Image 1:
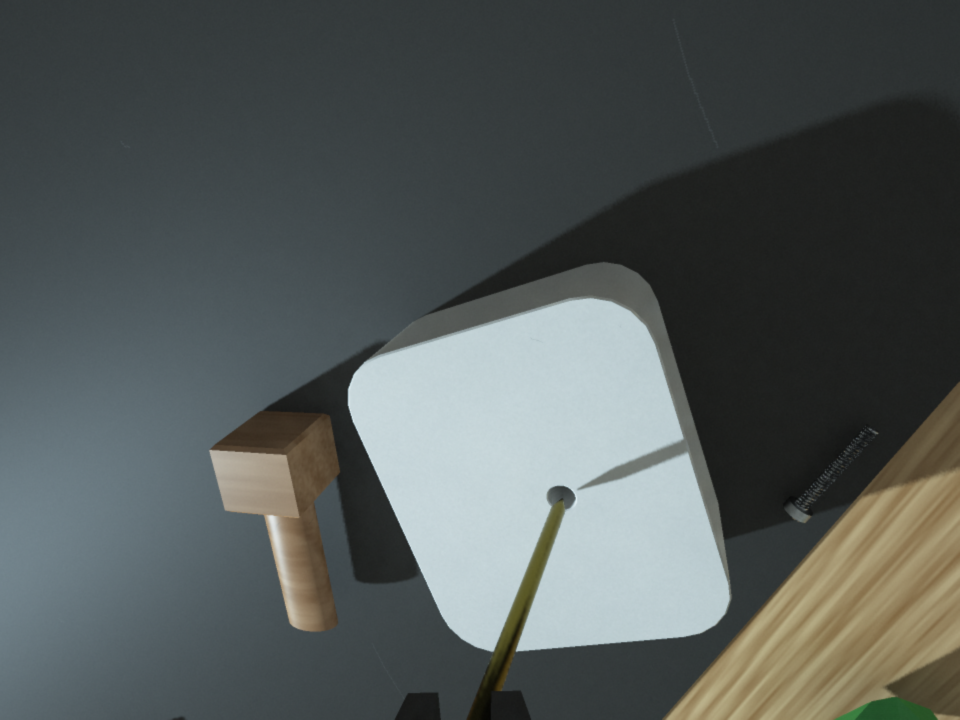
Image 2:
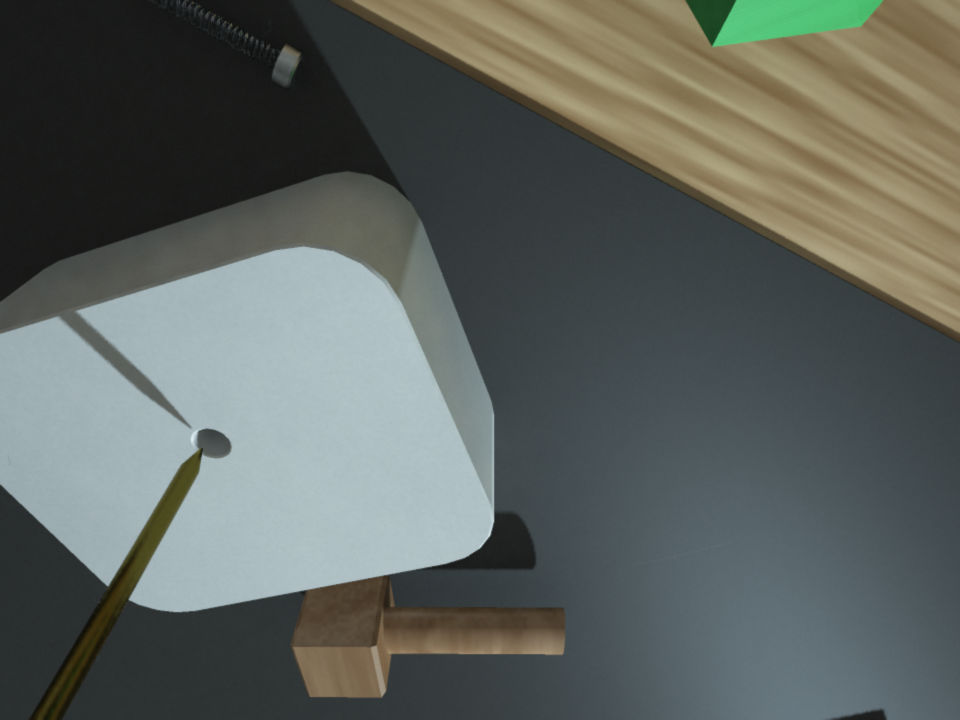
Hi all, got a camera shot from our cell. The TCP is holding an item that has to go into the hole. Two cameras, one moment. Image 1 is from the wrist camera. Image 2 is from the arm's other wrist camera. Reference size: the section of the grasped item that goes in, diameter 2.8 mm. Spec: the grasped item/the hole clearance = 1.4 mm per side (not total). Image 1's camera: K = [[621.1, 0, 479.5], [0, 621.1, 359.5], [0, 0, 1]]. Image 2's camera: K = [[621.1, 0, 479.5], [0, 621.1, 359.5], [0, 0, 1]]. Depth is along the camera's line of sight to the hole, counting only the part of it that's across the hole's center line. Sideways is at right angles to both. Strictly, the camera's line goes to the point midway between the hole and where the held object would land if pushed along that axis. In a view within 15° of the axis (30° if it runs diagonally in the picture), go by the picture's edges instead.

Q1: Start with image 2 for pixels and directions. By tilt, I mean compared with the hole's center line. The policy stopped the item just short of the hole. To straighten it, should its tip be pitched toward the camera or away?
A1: Its tip should be pitched away from the camera.
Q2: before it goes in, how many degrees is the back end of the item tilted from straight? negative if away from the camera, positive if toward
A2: -4°
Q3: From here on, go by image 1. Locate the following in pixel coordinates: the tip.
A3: (562, 499)
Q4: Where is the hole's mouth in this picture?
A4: (561, 498)
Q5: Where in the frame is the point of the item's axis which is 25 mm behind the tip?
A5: (531, 580)
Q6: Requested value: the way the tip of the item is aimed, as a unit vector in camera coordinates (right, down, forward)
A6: [0.31, -0.31, 0.90]
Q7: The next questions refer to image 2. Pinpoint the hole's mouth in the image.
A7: (211, 443)
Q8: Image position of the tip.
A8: (201, 448)
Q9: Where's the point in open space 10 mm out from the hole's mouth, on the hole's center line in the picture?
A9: (184, 493)
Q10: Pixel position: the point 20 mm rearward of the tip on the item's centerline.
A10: (133, 566)
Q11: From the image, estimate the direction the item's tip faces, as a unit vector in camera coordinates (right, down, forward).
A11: [0.06, -0.61, 0.79]
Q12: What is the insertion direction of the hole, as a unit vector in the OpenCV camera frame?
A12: [0.02, -0.57, 0.82]
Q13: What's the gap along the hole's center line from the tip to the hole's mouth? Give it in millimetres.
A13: 2 mm
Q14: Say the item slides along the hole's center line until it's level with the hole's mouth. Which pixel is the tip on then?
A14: (205, 441)
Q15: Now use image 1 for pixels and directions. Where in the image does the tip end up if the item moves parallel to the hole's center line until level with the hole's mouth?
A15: (563, 494)
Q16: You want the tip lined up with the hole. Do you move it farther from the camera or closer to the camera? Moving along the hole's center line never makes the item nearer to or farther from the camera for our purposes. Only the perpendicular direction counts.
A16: Farther
